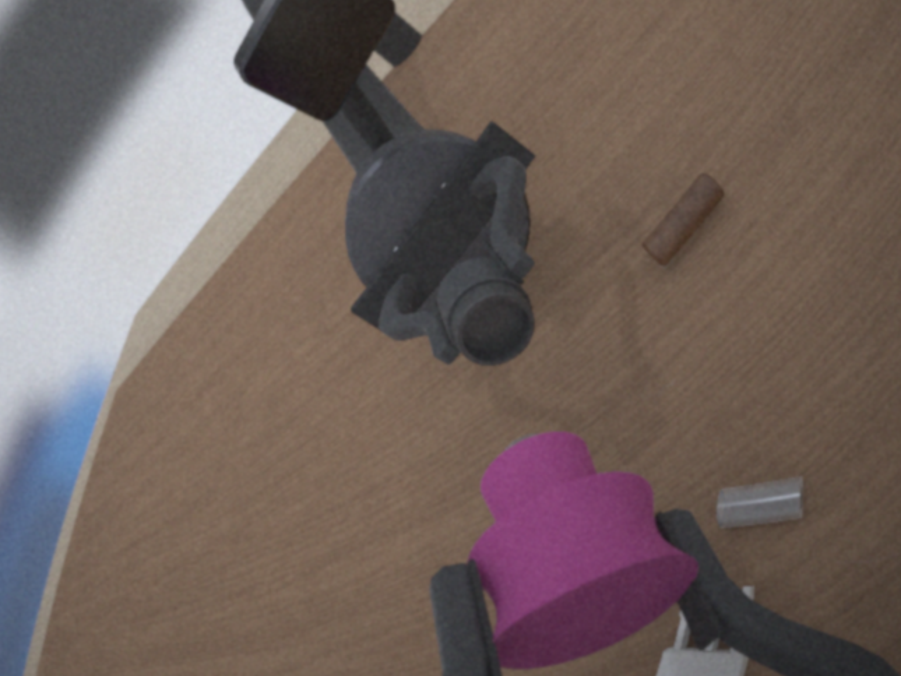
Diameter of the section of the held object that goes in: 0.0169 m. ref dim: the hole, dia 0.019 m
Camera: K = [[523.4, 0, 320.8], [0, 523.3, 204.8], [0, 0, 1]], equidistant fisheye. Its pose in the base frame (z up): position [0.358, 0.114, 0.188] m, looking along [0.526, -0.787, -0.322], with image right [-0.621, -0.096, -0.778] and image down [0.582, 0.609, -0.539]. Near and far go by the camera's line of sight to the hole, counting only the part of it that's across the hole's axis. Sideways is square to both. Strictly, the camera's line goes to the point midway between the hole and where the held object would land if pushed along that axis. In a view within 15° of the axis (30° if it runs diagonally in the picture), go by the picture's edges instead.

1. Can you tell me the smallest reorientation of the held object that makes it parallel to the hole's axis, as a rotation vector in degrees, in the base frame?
[5, 2, 2]
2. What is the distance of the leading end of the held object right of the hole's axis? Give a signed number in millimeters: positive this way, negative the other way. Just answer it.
-5.7
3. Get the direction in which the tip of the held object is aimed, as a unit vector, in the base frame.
[0.32, -0.94, -0.13]
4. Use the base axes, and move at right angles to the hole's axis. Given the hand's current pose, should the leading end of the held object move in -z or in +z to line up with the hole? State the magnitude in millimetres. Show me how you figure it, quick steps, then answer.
Move right ≈ 5.7 mm, along [-0.90, -0.24, -0.37]
Move away from the camera ≈ -5.6 mm, along [0.28, 0.33, -0.90]
z: 5.7 × -0.37 + -5.6 × -0.9 = 2.9 mm
Final answer: +z, 2.9 mm
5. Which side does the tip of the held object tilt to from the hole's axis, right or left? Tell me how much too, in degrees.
Left, 1°
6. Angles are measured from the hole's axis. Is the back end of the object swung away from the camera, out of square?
Yes
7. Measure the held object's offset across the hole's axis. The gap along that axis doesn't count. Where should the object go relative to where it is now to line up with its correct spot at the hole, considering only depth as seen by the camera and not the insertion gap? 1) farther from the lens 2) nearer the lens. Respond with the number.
2
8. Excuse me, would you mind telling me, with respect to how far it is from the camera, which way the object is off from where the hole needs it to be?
Too far from the camera
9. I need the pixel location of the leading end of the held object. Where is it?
[526, 452]
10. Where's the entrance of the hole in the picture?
[496, 331]
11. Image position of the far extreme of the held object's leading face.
[533, 466]
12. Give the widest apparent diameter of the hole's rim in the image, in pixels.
71 px
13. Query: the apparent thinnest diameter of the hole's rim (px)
59 px
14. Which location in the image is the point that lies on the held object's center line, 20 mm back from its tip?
[558, 525]
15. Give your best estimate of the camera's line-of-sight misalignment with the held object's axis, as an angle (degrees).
51°
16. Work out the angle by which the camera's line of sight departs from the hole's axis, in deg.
32°
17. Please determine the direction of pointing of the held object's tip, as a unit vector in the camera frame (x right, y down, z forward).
[0.00, -0.32, 0.95]
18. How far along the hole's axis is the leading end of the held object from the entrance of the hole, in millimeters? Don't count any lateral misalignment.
40.9 mm
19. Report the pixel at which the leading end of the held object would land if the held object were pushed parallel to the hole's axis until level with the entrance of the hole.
[485, 356]
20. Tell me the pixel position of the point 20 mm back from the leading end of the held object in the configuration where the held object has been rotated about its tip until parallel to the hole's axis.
[554, 520]
